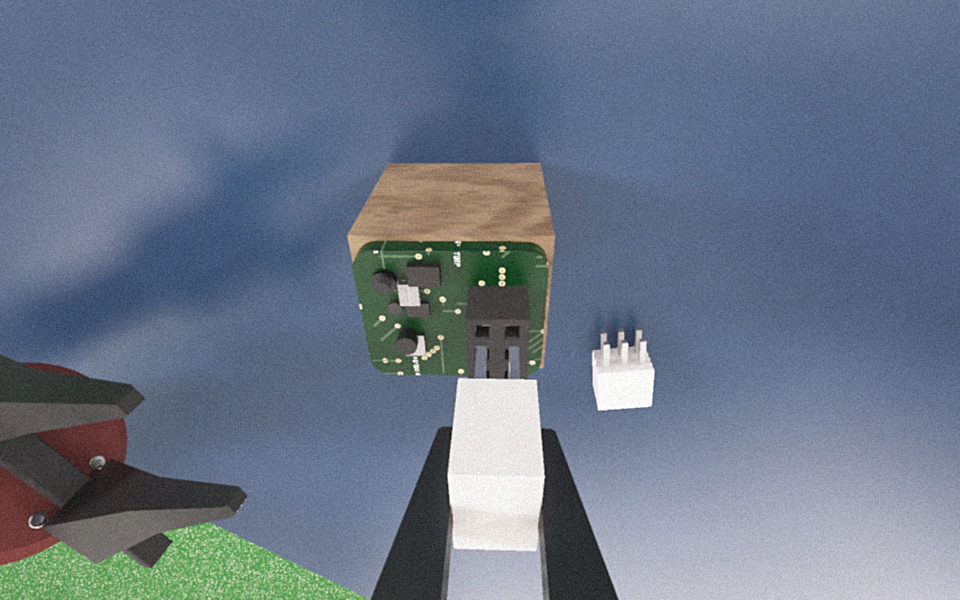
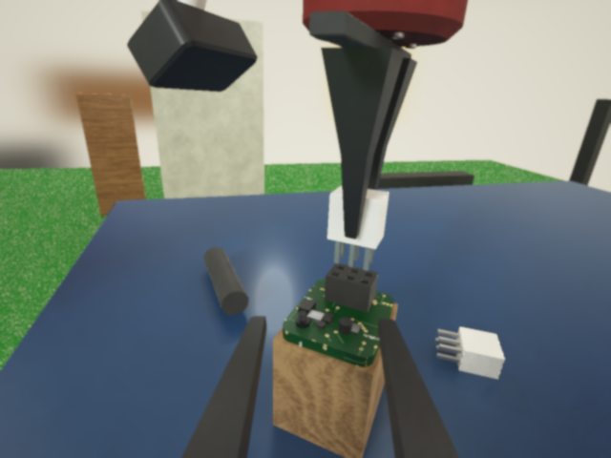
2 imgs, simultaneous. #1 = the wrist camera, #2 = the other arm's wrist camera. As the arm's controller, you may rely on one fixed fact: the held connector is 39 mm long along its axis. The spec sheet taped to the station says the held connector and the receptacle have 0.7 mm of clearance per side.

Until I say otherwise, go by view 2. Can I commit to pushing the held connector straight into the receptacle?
Yes. It's lined up and straight, so slide it straight in.
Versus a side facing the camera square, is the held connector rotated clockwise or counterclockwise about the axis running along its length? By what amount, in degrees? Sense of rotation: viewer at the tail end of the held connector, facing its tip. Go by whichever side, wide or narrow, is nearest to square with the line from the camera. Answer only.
clockwise, 15°
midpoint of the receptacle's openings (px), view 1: (497, 355)
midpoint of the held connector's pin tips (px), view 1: (497, 373)
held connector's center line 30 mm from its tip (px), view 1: (496, 475)
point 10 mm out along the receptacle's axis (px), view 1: (497, 382)
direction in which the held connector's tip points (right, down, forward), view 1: [0.04, -0.57, 0.82]
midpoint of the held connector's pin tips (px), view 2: (353, 262)
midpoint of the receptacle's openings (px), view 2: (352, 274)
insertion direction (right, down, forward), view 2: [-0.04, 0.92, 0.38]
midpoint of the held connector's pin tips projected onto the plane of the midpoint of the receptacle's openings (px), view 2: (352, 273)
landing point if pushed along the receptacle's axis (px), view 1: (497, 355)
